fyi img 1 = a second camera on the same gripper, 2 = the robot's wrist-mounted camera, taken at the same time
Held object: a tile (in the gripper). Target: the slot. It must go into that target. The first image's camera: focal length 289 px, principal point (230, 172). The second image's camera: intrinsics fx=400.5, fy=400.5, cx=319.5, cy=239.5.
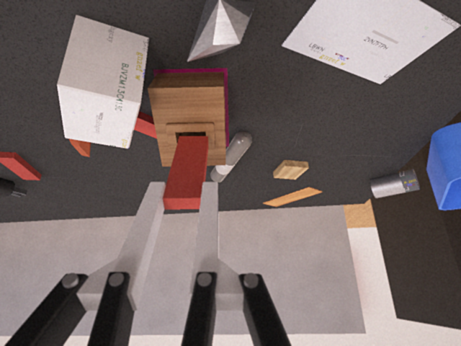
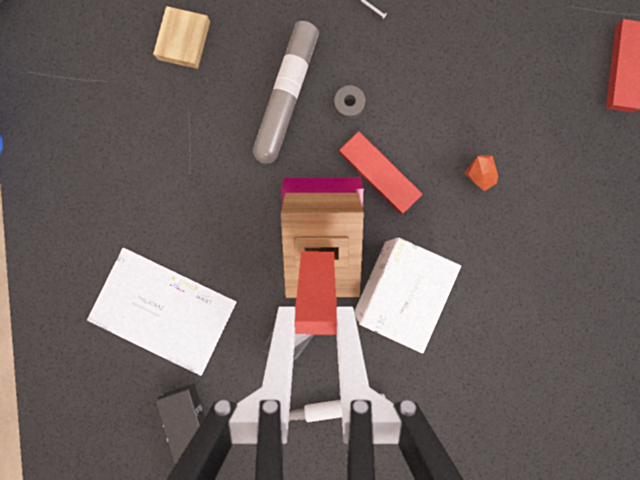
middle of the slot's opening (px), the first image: (191, 137)
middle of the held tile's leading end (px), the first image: (194, 140)
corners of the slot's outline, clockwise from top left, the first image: (175, 132), (205, 131), (206, 142), (176, 143)
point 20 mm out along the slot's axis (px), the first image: (187, 154)
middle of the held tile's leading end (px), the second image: (317, 256)
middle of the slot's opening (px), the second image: (321, 253)
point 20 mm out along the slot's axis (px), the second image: (321, 272)
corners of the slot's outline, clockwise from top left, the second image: (304, 247), (339, 247), (338, 259), (304, 260)
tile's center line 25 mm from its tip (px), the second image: (316, 282)
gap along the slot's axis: 4 mm
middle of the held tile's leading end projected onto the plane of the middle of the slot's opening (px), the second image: (317, 253)
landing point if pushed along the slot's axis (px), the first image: (194, 137)
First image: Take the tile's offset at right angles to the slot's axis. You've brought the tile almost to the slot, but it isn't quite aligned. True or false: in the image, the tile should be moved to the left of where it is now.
True
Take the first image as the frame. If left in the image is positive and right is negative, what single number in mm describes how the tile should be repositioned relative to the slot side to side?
+2 mm
